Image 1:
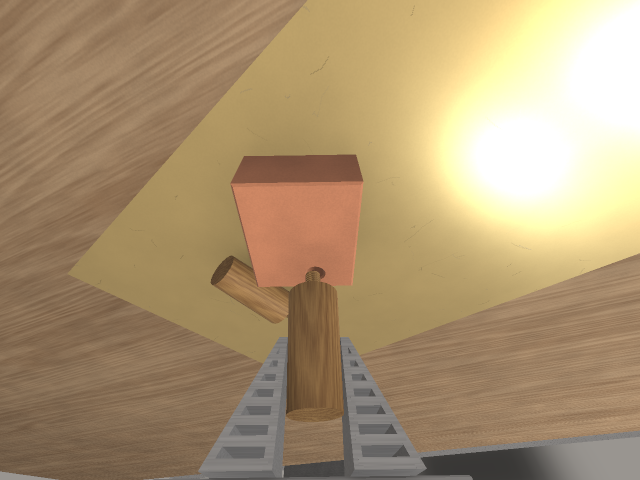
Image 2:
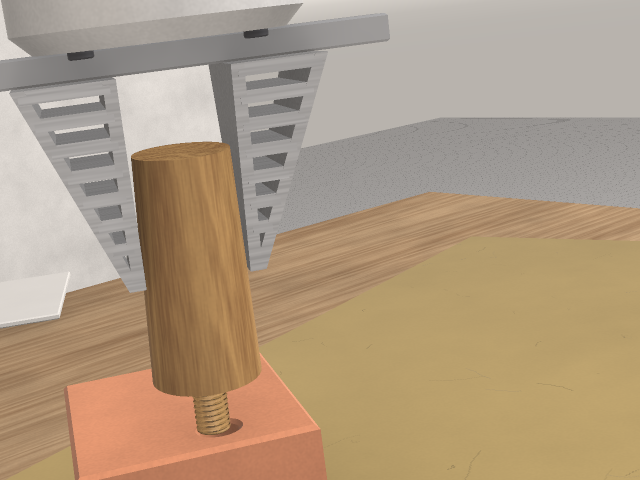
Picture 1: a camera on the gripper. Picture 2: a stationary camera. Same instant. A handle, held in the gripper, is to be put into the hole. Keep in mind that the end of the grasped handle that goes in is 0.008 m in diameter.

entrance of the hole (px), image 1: [315, 273]

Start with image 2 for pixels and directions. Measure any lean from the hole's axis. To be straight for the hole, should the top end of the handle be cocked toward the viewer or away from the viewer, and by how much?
Away from the viewer, 3°

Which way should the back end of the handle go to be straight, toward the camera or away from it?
Away from the camera, by 3°.
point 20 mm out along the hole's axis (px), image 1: [315, 305]
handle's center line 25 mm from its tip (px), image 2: [201, 324]
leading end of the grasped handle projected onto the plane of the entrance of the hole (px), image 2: [214, 429]
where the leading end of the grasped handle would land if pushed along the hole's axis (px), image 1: [312, 274]
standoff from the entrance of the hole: 0.4 mm
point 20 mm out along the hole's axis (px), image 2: [206, 344]
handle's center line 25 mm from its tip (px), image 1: [313, 317]
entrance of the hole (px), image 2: [219, 427]
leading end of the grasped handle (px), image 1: [312, 274]
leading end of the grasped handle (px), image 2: [213, 428]

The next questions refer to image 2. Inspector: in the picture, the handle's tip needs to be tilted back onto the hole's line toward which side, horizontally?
Right

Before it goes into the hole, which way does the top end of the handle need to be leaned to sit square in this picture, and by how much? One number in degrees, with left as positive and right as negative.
2°

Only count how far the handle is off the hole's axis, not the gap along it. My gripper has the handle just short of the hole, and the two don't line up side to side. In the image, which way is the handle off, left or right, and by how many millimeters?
Left, 1.2 mm
